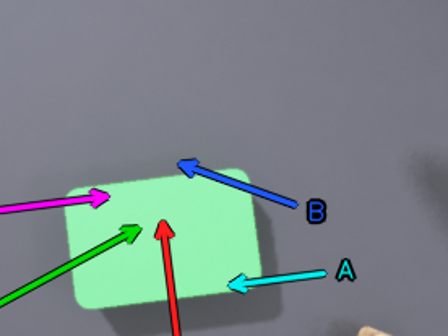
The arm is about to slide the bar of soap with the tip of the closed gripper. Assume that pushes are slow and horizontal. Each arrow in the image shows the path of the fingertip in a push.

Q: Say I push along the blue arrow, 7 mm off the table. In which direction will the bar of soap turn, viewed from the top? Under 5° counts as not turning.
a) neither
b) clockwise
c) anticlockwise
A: c

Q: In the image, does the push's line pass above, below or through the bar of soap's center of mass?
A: Above it

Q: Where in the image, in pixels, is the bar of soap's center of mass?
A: [163, 237]

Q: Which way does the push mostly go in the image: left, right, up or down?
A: left
